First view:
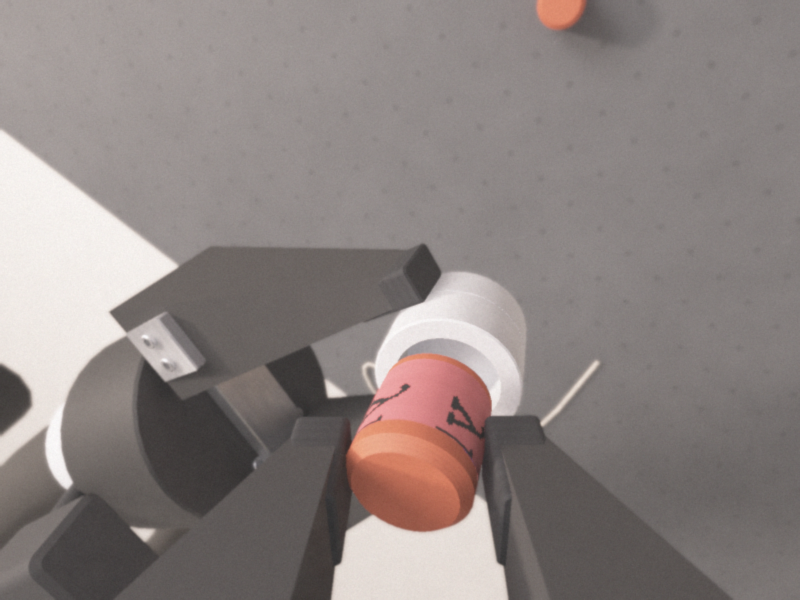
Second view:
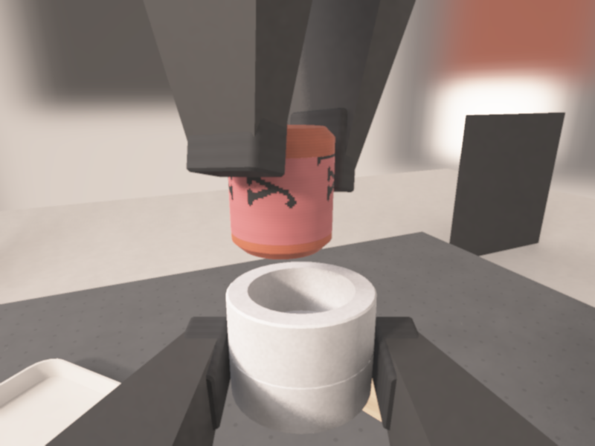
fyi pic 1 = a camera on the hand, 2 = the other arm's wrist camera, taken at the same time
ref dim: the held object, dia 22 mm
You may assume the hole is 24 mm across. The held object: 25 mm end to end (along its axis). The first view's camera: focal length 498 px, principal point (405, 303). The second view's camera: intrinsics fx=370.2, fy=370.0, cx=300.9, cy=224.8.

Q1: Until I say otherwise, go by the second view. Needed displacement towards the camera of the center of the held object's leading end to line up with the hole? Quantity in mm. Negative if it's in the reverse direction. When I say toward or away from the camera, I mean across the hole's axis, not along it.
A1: 2.5
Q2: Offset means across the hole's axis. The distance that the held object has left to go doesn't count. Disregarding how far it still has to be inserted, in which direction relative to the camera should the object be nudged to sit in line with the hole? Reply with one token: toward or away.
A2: toward
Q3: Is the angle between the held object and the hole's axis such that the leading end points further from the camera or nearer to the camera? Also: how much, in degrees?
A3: further, 2 degrees
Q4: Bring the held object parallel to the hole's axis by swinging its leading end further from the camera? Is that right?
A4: no
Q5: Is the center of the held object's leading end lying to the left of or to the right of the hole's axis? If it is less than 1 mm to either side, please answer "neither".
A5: left
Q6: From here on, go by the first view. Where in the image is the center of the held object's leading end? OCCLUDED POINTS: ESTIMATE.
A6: (438, 392)
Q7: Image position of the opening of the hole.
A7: (446, 383)
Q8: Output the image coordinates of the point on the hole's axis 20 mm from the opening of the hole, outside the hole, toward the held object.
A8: (427, 448)
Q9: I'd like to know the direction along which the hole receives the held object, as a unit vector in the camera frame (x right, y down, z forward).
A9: [0.24, -0.47, 0.85]
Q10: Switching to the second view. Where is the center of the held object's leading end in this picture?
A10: (282, 243)
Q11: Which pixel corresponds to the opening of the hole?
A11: (301, 287)
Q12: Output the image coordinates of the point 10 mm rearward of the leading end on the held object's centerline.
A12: (281, 200)
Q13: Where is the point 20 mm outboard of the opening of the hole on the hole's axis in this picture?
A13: (301, 199)
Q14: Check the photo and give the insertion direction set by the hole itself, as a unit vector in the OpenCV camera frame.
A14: [0.00, 0.97, 0.26]
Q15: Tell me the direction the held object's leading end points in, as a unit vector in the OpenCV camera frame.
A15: [0.00, 0.95, 0.30]
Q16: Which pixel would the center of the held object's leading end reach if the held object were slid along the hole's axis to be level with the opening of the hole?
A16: (282, 283)
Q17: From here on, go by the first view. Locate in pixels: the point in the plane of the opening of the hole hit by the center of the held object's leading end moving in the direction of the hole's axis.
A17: (446, 365)
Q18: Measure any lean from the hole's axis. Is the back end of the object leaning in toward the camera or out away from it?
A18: away
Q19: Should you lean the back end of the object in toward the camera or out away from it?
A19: toward
